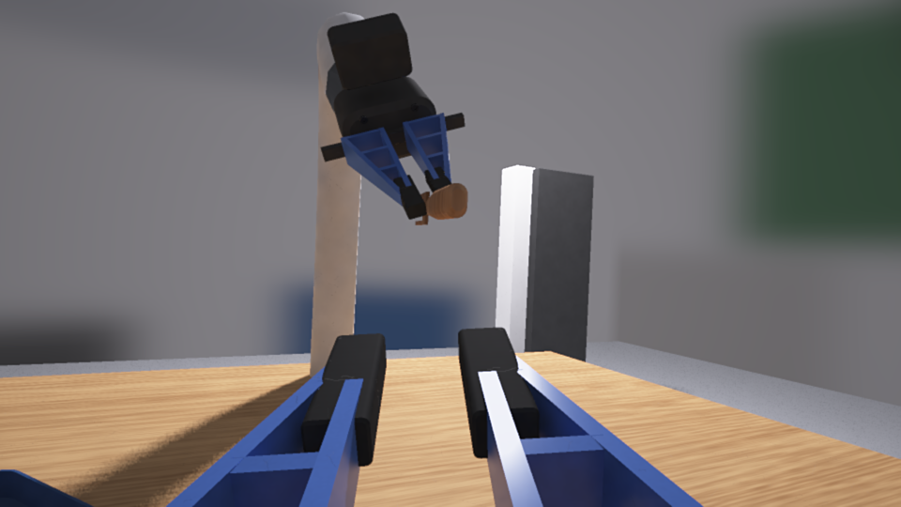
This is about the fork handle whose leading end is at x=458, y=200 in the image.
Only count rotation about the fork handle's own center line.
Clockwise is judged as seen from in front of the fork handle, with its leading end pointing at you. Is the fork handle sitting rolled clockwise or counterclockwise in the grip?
Clockwise
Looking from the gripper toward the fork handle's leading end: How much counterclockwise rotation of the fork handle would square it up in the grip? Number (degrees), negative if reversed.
-19
